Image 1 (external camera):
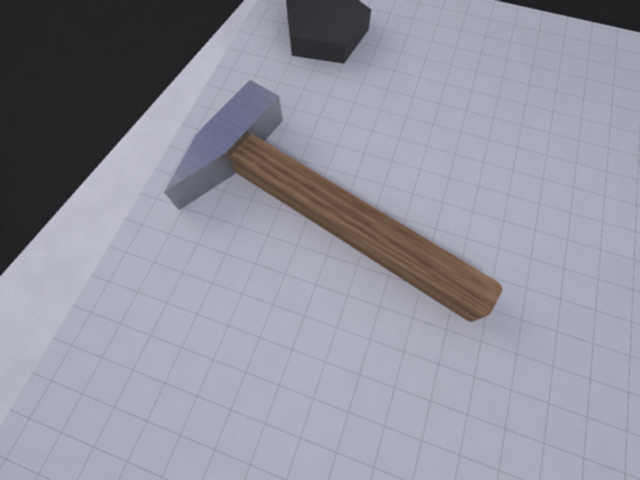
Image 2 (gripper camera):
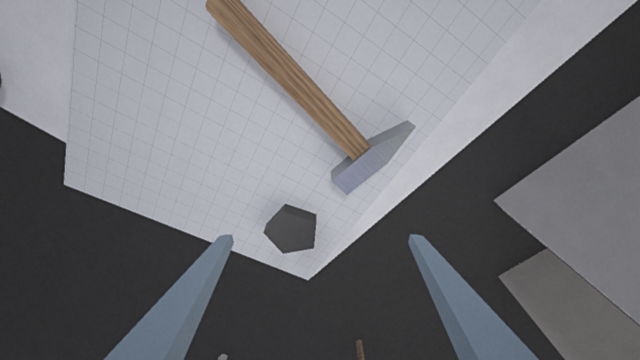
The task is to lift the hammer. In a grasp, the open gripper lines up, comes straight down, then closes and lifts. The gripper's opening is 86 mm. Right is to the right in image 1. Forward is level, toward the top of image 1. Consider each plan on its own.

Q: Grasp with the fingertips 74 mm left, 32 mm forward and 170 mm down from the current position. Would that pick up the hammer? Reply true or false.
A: false

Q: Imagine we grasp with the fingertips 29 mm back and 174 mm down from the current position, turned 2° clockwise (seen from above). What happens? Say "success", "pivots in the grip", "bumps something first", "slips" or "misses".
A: pivots in the grip
